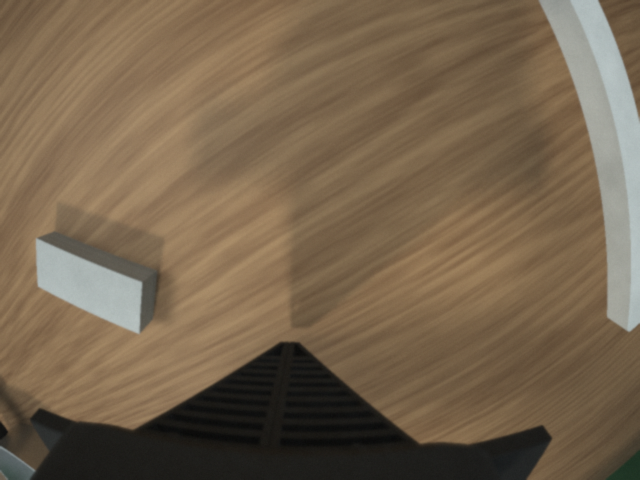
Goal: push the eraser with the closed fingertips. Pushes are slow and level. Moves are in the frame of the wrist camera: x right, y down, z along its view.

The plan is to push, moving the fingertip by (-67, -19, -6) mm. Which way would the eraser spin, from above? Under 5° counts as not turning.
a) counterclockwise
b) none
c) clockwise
b

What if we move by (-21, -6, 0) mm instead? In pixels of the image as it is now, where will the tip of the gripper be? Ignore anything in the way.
(236, 331)

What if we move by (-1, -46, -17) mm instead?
(280, 226)

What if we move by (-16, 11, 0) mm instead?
(250, 371)

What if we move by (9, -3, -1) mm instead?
(313, 342)
